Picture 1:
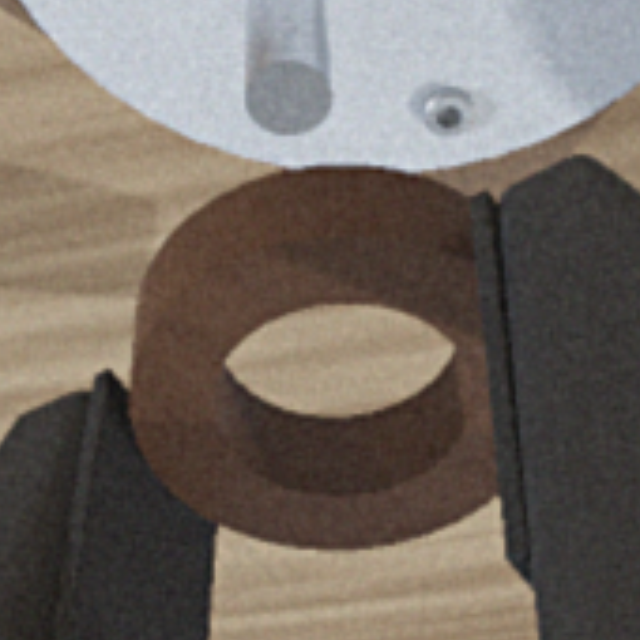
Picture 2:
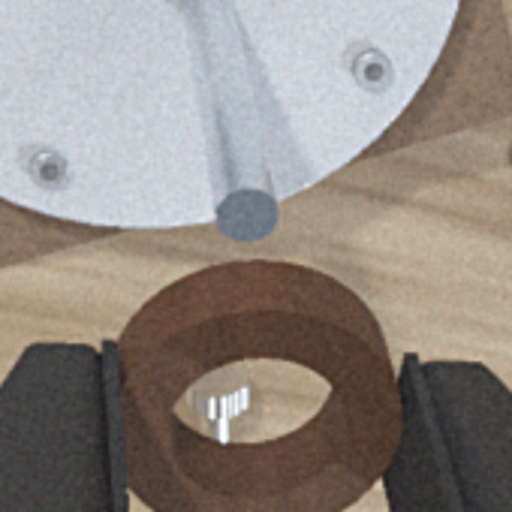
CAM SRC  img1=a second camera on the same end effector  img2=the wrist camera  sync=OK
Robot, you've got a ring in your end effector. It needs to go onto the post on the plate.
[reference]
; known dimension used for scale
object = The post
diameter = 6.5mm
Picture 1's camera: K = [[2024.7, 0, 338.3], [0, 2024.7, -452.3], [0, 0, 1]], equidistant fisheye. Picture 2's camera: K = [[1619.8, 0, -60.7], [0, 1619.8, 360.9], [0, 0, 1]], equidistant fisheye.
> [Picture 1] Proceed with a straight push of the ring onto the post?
Yes. It's lined up and straight, so guide it straight on.
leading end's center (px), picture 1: (337, 324)
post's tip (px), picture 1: (288, 98)
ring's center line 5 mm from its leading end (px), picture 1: (341, 376)
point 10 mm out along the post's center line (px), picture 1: (290, 175)
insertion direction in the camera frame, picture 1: [-0.04, -0.28, 0.96]
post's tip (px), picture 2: (247, 215)
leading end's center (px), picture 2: (249, 376)
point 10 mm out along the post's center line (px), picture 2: (257, 270)
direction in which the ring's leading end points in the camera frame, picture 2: [0.06, -0.60, 0.80]
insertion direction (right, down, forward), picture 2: [0.06, -0.60, 0.80]
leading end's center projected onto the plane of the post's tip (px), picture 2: (222, 207)
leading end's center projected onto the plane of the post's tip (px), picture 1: (324, 89)
